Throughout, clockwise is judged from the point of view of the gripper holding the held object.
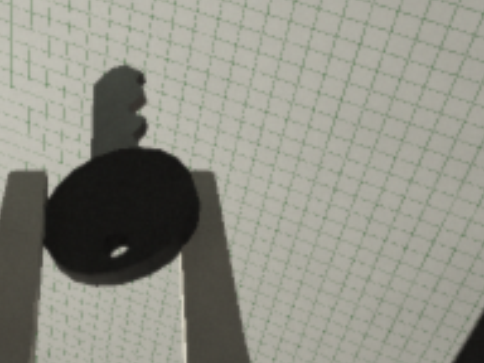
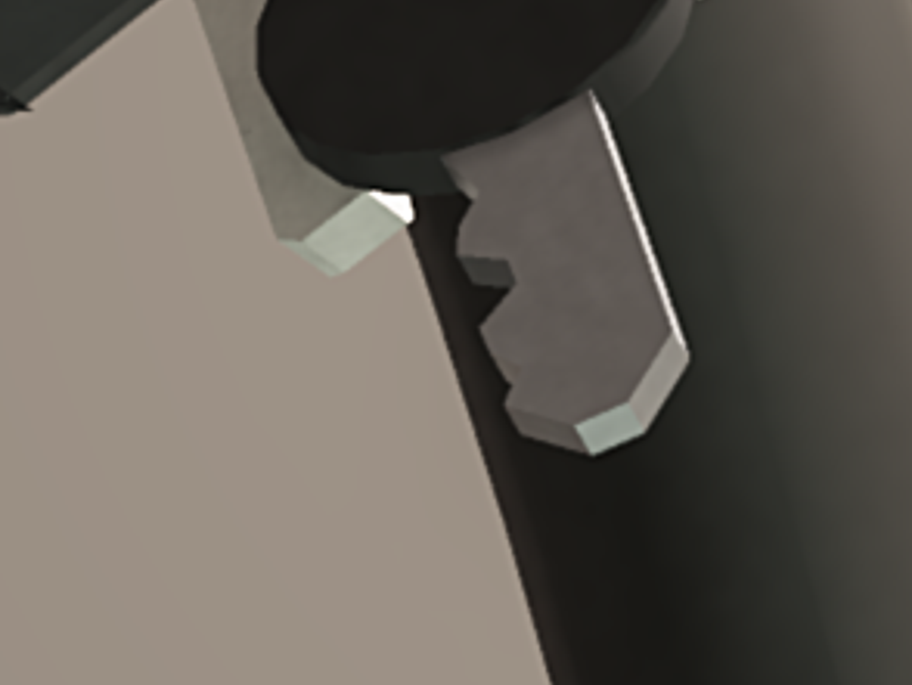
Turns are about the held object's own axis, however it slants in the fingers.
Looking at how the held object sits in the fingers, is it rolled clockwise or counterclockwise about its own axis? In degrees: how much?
Counterclockwise, 18.2°
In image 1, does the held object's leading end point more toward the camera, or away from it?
Away
